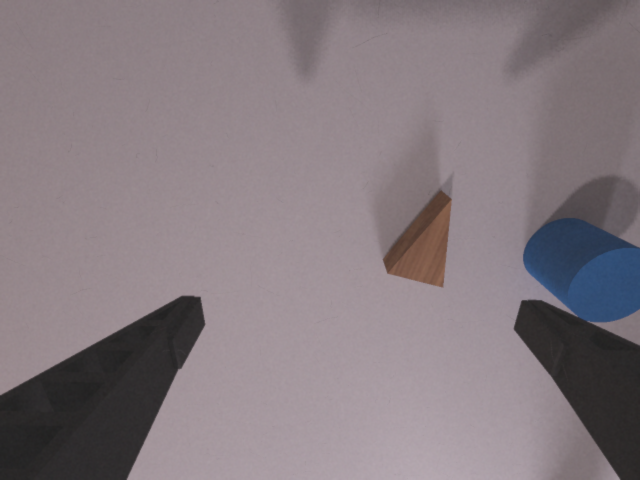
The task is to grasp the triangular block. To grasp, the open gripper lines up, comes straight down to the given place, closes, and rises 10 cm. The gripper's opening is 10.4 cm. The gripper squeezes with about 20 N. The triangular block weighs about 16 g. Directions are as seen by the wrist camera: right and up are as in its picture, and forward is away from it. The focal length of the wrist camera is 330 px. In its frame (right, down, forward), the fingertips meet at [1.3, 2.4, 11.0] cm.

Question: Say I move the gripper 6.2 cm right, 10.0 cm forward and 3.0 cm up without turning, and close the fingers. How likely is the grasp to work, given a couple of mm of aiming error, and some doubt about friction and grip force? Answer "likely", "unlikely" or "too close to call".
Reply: too close to call
